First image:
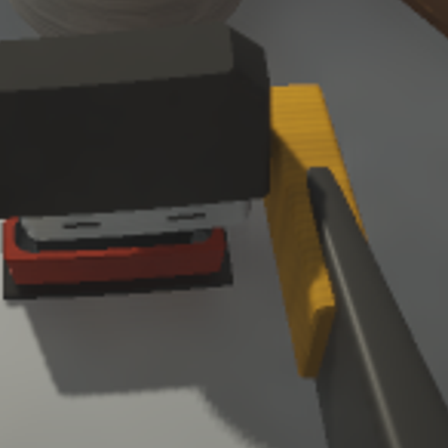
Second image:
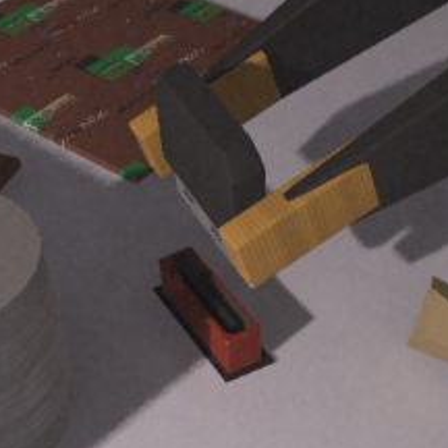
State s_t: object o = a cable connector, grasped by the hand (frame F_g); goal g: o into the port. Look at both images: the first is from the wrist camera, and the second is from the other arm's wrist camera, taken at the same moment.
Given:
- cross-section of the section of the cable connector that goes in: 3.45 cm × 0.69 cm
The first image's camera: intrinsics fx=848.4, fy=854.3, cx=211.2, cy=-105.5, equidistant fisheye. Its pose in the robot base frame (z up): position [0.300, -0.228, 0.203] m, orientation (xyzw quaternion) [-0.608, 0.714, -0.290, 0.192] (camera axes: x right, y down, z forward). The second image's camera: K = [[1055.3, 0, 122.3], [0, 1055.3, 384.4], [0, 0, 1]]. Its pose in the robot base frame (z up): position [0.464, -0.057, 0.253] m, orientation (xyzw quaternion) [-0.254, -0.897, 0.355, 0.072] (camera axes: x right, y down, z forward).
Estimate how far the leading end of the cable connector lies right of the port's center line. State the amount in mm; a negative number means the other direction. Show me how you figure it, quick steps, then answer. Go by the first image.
Leading end at (136, 214), port at (113, 229)
Gap along the axis ≈ 19.3 mm
Pushed straight in, it lands at (137, 258)
Its miss has a component of 22.1 px right
Scale that way ≈ 5.83 px/mm
Offset = 22.1 / 5.83 = 3.8 mm
So: 3.8
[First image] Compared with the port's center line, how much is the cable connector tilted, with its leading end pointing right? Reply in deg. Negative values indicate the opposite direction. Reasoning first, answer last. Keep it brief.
Leading end at (136, 214)
30 mm back along its center line: (108, 103)
If it were straight, that would be at (135, 116)
The difference has a component of 26.3 px left
At about 8.21 px/mm, that's 26.3 / 8.21 = 3.2 mm
Its back end leans asin(3.2 / 30) = 6° that way, so its leading end points right
So: 6
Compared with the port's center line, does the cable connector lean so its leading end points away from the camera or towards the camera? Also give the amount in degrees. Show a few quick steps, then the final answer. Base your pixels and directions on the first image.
Leading end at (136, 214)
30 mm back along its center line: (108, 103)
If it were straight, that would be at (135, 116)
The difference has a component of 14.5 px away from the camera
At about 7.07 px/mm, that's 14.5 / 7.07 = 2.1 mm
Its back end leans asin(2.1 / 30) = 4° that way, so its leading end points towards the camera
So: towards, 4°
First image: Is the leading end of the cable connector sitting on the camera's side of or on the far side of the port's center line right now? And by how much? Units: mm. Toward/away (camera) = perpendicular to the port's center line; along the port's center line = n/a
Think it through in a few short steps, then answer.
The first image: leading end at (136, 214), port at (113, 229)
The second image: leading end at (215, 221), port at (207, 292)
Let g be the gap along the axis, d the offset away from the first image's camera, and s the offset to the right in the first image
s ≈ 3.8 mm
In the first image it looks 2.0 mm out along the axis: 0.38 g + 0.92 d - 0.03 s = 2.0
In the second image it looks 17.8 mm out along the axis: 0.71 g - 0.29 d + 0.64 s = 17.8
Solving: g = 19.3 mm, d = -5.7 mm
So: camera's side, 5.7 mm
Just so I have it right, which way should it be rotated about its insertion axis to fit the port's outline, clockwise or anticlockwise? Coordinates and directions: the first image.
Anticlockwise
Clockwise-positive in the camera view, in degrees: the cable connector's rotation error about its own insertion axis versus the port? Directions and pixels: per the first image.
2°
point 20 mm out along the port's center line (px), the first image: (109, 180)
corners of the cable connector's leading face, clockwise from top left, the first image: (25, 202), (247, 184), (252, 224), (24, 242)
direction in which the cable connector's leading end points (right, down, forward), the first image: [0.04, 0.75, 0.67]
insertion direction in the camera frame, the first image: [-0.07, 0.70, 0.71]
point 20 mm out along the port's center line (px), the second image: (203, 236)
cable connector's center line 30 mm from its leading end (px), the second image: (207, 135)
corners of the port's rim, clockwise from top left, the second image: (165, 260), (188, 250), (253, 326), (228, 337)
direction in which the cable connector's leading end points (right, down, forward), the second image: [0.14, 0.54, 0.83]
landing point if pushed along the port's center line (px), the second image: (219, 275)
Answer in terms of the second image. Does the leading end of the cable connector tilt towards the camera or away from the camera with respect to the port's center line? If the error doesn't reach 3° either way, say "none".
away
